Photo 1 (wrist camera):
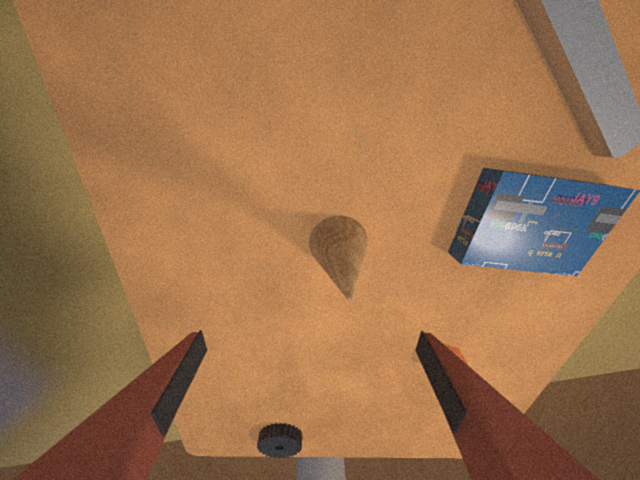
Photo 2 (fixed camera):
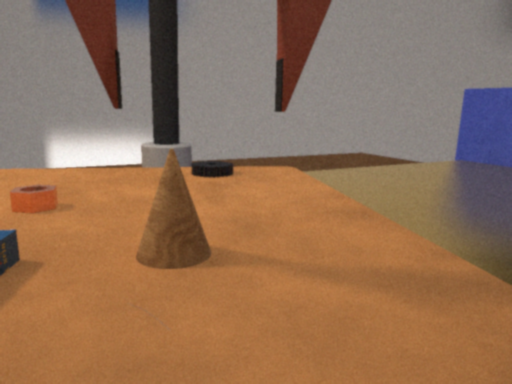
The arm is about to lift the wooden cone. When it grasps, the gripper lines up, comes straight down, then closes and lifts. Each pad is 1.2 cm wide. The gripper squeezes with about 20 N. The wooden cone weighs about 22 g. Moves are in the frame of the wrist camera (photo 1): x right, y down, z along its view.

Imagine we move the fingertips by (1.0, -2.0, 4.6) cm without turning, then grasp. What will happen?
It's held firmly, and lifts cleanly.

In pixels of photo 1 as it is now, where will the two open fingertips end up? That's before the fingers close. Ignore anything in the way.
(257, 275) and (401, 276)
